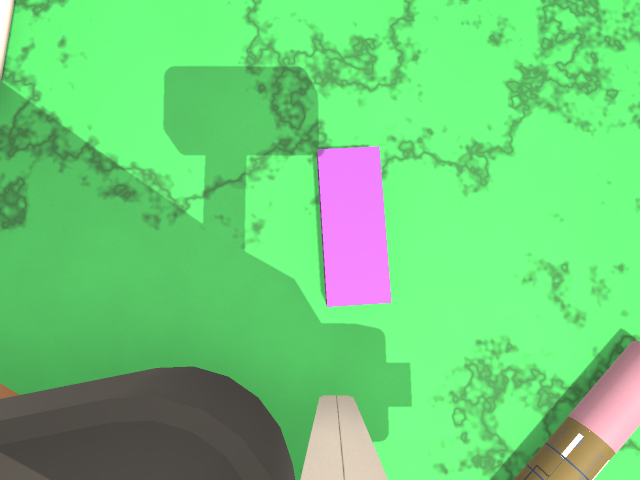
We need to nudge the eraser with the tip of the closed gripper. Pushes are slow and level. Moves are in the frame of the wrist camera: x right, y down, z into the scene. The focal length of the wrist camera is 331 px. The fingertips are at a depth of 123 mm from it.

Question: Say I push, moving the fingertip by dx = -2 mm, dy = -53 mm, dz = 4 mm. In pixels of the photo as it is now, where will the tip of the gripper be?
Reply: (331, 258)

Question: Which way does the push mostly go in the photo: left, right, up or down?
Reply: up

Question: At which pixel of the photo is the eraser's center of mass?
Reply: (351, 226)

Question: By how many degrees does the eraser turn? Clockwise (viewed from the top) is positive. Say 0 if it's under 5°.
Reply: 8

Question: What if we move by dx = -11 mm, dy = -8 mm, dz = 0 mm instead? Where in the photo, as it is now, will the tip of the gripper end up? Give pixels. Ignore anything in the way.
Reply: (306, 380)

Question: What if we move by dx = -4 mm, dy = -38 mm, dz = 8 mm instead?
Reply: (325, 295)
